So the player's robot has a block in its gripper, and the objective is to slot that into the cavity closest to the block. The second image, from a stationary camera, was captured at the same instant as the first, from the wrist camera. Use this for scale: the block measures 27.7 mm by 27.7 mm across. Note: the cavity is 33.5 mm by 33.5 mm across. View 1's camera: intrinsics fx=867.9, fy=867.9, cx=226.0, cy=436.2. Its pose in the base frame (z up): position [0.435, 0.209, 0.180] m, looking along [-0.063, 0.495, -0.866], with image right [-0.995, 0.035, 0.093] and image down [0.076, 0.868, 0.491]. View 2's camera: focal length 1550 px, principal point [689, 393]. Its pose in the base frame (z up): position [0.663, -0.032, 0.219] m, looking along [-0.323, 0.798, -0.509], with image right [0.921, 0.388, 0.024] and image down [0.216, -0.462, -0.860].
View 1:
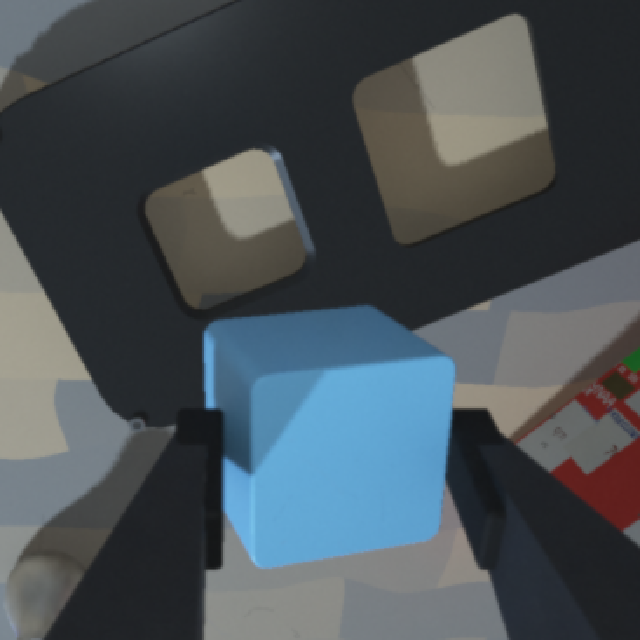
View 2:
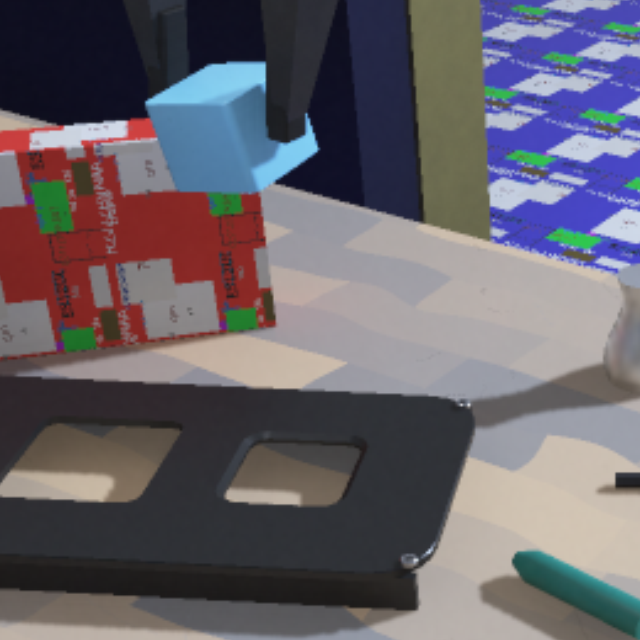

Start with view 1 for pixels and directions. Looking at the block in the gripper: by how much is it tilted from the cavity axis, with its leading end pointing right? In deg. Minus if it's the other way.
-11

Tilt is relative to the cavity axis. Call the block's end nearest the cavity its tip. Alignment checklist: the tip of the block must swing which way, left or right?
right

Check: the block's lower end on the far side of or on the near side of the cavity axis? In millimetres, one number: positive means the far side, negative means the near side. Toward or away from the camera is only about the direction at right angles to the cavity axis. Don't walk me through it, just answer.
-1

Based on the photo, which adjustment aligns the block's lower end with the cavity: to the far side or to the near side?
far side

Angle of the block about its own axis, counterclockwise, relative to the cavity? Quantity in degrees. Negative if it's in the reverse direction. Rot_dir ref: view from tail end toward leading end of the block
-22

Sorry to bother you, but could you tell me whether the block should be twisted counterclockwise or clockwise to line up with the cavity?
Counterclockwise

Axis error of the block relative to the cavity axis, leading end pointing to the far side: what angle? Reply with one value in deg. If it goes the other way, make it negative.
1

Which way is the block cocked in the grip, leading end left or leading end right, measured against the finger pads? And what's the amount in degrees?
16° left

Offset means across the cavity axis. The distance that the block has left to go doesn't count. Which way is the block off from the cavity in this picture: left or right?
right

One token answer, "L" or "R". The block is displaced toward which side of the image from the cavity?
R
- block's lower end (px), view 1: [292, 398]
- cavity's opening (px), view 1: [228, 235]
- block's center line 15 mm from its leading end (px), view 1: [328, 437]
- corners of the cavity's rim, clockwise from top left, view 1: [138, 199], [267, 143], [313, 269], [192, 319]
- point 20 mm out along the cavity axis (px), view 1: [236, 260]
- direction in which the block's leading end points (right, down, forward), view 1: [-0.27, -0.40, 0.88]
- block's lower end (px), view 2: [248, 170]
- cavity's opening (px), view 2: [293, 467]
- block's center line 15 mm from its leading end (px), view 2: [229, 115]
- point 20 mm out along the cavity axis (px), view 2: [286, 408]
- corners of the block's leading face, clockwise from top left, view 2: [173, 192], [240, 148], [322, 148], [256, 194]
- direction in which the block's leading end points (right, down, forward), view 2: [0.17, 0.85, 0.50]
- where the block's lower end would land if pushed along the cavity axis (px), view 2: [287, 469]
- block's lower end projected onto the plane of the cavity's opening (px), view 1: [232, 229]

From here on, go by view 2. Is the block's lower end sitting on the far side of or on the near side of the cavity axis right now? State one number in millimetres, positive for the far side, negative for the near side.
0

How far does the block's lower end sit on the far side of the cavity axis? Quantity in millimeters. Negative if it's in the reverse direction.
0
